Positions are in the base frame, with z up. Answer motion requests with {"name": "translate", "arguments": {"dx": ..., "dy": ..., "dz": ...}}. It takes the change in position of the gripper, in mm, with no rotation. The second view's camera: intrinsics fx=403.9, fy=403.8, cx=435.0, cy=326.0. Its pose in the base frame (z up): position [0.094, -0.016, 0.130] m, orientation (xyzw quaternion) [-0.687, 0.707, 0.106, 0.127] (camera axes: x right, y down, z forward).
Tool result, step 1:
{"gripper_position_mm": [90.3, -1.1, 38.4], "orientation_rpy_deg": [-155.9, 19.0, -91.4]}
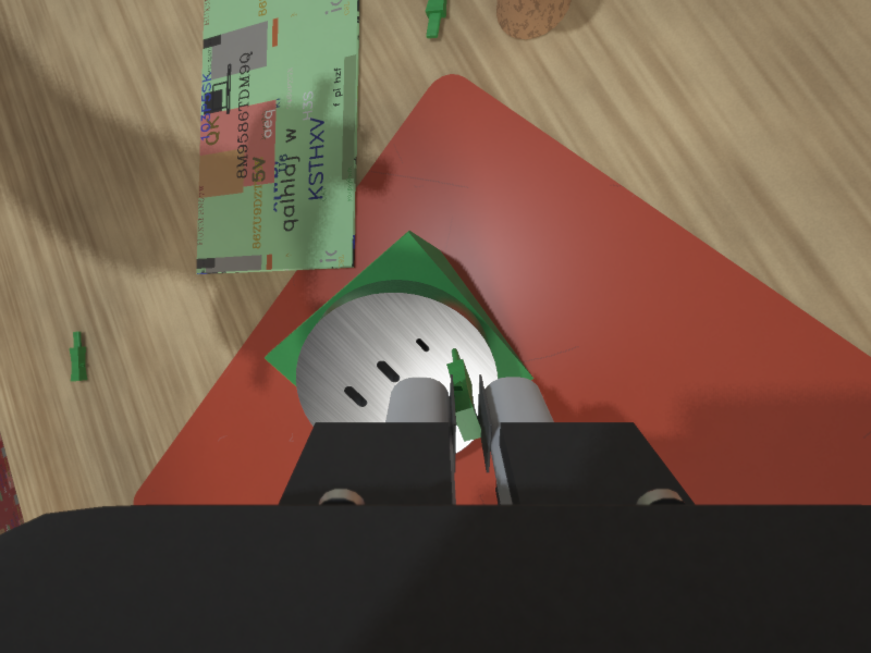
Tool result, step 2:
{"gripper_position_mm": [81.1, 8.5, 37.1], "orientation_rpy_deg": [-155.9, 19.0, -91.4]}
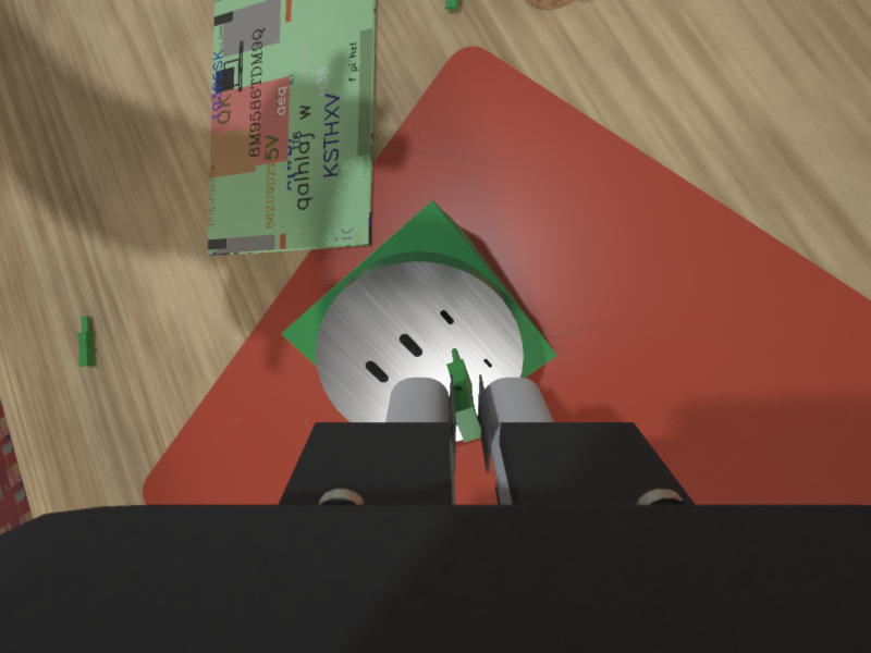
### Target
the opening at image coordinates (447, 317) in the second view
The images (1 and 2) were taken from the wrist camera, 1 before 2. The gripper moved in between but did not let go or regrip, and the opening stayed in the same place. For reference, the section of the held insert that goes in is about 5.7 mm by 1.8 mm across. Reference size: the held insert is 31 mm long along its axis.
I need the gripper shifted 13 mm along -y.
{"name": "translate", "arguments": {"dx": 0.0, "dy": -13.0, "dz": 0.0}}
